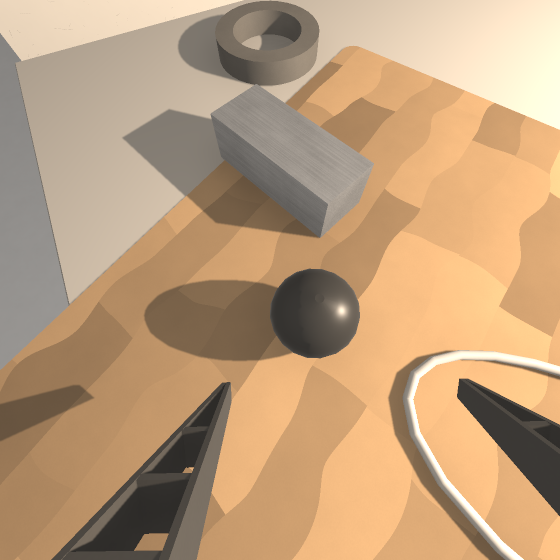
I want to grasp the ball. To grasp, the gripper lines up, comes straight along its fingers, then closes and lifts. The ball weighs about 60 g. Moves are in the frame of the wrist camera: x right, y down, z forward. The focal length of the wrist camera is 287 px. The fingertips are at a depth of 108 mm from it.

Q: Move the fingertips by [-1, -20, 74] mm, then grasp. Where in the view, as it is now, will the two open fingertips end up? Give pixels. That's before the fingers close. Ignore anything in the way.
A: [248, 315] and [383, 312]

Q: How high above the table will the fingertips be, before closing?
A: 34 mm

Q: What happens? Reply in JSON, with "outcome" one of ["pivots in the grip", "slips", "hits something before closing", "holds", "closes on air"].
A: {"outcome": "holds"}

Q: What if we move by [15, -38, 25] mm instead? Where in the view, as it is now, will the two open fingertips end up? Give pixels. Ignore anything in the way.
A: [273, 288] and [457, 285]

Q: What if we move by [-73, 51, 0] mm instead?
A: [37, 527] and [264, 523]

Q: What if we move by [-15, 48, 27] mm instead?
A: [208, 472] and [390, 469]

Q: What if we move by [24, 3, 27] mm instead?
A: [292, 375] and [473, 372]

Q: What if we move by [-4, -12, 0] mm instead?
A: [219, 359] and [446, 355]

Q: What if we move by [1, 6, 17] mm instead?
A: [240, 390] and [436, 386]

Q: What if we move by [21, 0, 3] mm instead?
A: [286, 387] and [507, 384]
